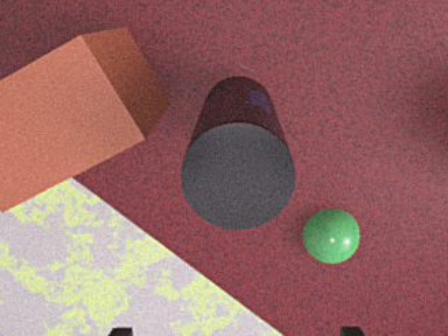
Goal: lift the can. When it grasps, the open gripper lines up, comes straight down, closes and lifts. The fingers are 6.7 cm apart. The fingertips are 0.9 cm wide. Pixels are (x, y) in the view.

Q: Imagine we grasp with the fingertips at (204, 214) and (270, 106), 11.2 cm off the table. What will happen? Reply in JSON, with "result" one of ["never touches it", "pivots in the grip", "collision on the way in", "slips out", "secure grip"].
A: {"result": "secure grip"}
